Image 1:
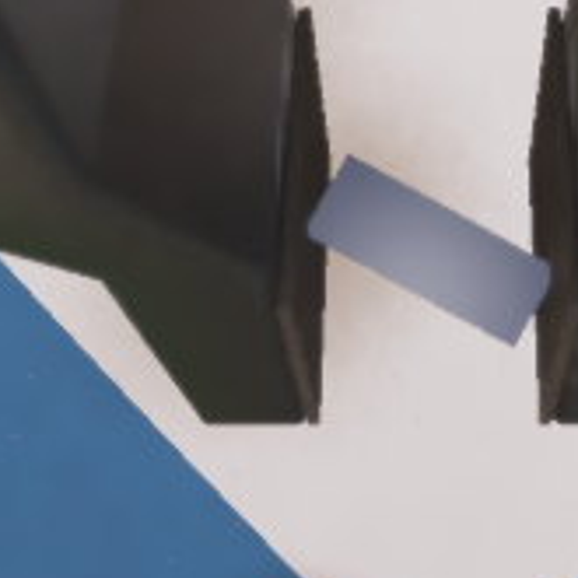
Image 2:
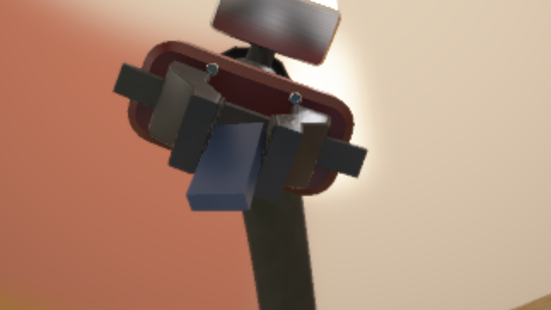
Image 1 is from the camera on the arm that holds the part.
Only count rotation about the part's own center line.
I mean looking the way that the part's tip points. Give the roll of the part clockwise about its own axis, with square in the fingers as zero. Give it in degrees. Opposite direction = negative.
29

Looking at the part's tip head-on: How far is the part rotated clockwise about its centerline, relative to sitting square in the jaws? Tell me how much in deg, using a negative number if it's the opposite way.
-29

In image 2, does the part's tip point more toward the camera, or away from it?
toward

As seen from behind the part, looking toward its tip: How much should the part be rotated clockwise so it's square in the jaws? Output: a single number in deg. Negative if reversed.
-29
